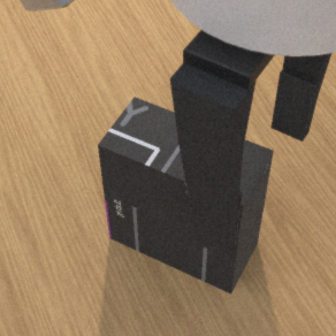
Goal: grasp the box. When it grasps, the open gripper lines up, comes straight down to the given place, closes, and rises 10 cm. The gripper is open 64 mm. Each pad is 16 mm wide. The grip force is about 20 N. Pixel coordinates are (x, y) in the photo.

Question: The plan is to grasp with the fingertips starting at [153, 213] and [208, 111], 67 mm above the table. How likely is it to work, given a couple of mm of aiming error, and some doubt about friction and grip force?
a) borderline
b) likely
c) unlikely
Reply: b
